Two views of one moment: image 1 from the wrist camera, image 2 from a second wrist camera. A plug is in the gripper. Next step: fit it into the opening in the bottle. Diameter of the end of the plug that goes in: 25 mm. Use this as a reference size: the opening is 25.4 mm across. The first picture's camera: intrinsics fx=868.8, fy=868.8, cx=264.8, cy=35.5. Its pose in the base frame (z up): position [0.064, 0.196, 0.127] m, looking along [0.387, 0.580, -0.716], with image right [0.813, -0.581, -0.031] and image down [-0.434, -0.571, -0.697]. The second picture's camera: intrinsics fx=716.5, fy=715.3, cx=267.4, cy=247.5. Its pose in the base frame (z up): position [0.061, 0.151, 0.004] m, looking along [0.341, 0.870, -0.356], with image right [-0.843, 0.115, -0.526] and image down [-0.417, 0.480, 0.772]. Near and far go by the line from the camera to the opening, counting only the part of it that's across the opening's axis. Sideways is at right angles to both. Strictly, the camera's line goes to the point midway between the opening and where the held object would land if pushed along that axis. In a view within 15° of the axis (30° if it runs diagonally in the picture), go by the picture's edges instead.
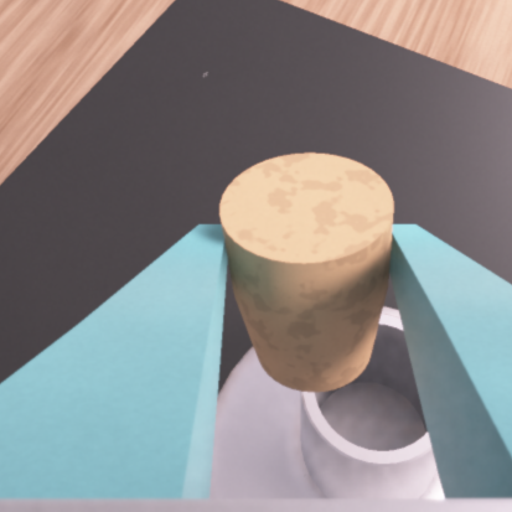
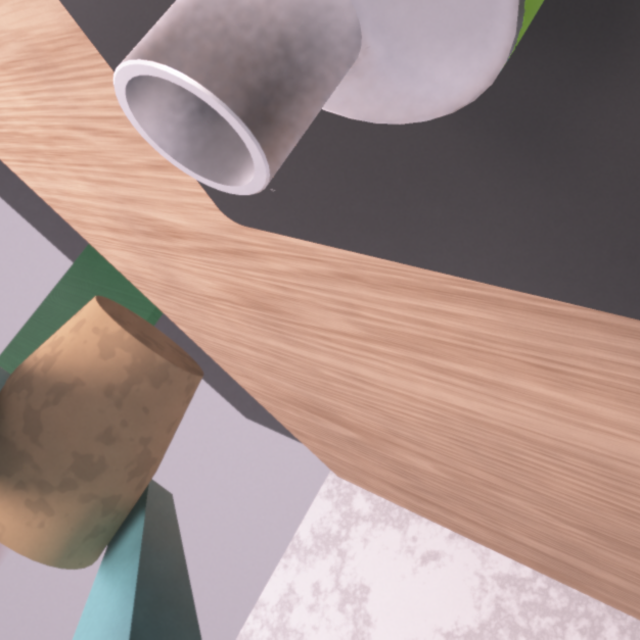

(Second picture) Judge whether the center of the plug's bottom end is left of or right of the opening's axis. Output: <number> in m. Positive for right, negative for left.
+0.014
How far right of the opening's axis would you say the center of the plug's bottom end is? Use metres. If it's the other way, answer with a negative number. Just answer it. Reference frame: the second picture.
+0.014
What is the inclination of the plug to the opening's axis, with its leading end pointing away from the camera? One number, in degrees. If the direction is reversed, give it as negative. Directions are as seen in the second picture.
-18.8
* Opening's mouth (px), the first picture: (377, 384)
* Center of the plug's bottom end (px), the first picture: (313, 345)
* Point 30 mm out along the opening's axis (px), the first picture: (388, 313)
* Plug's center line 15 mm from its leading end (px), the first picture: (310, 277)
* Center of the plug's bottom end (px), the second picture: (150, 335)
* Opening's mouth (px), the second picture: (189, 134)
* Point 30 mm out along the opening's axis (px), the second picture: (75, 277)
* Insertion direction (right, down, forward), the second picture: [0.53, -0.77, 0.36]
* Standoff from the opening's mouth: 0.031 m
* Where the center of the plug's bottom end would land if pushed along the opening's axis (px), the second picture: (264, 176)
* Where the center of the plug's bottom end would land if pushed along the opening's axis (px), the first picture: (312, 416)
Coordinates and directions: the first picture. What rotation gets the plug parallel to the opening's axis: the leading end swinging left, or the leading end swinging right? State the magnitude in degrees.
4.8 degrees left
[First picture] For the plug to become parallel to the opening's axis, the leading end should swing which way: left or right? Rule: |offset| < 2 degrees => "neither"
Left
